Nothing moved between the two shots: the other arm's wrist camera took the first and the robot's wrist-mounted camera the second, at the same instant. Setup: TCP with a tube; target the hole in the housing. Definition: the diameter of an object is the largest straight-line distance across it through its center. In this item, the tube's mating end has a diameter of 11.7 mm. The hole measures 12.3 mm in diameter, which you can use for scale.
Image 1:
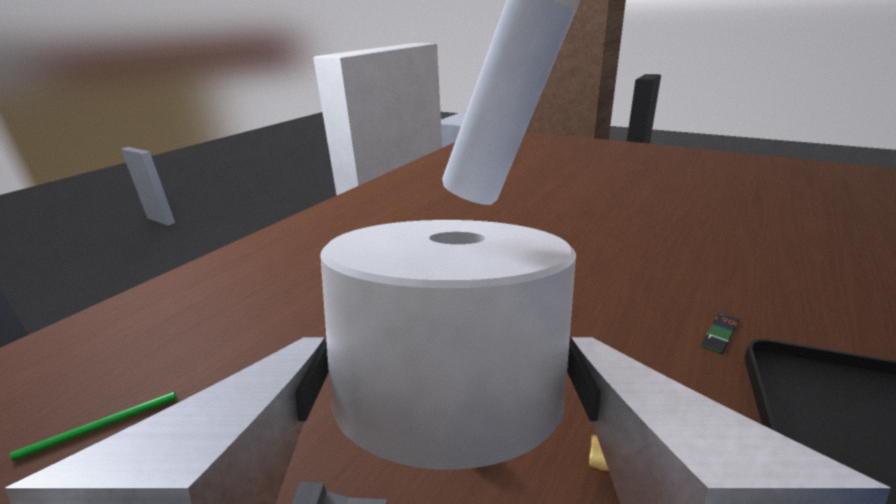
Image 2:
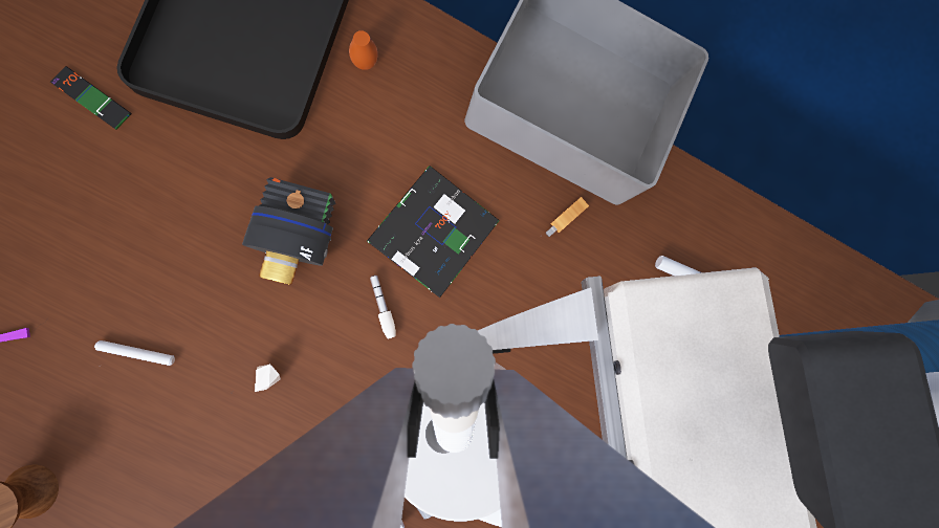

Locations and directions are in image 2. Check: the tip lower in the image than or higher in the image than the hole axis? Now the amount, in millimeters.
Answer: 3 mm higher
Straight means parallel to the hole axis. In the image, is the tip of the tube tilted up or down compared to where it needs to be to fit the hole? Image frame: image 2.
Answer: down
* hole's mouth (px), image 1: (457,237)
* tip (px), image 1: (468,193)
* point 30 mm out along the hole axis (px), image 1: (458,92)
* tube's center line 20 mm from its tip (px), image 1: (506,94)
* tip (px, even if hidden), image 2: (454,432)
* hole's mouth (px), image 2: (443,434)
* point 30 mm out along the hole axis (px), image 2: (427,457)
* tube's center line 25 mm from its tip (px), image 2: (454,416)
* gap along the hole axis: 10 mm
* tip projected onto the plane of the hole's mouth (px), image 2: (458,426)
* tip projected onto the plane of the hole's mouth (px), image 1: (467,243)
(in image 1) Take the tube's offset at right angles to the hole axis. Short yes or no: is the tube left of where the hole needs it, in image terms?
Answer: No
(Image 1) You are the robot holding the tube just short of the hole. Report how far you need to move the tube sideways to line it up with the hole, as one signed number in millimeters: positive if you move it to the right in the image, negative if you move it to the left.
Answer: -2 mm
